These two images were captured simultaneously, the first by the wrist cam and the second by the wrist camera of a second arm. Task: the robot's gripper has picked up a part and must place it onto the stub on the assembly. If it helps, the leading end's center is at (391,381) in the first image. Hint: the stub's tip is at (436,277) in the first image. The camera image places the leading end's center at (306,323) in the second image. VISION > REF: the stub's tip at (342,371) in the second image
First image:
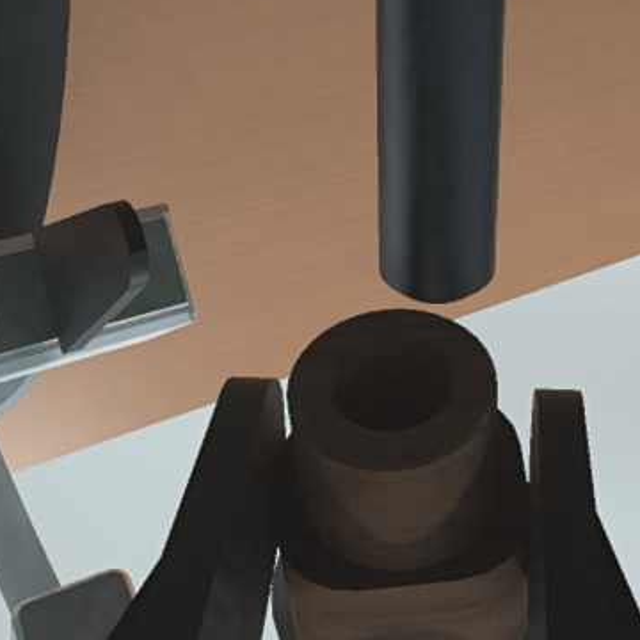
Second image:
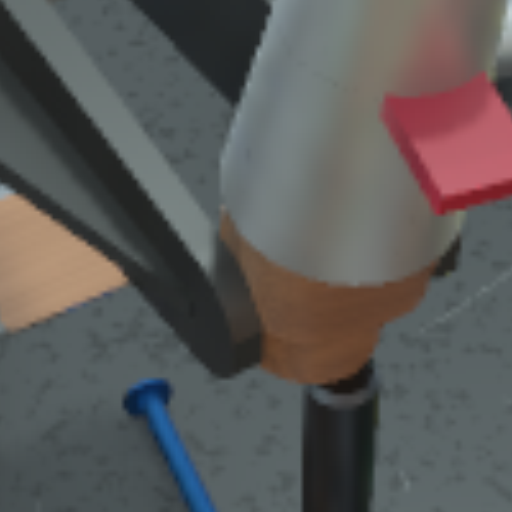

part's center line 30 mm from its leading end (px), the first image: (412,600)
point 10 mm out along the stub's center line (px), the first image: (435,379)
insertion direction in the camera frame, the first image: [0.01, -0.89, -0.45]
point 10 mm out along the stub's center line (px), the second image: (345,317)
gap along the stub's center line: 0.008 m
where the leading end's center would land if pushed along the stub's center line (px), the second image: (305,367)
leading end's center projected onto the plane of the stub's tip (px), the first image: (391,296)
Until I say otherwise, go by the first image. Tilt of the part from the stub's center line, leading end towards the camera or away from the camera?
towards
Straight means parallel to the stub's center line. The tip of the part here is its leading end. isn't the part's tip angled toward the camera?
yes
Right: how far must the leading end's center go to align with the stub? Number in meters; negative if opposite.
0.004
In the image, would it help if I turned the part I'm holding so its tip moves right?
Yes
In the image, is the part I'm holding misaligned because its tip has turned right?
No
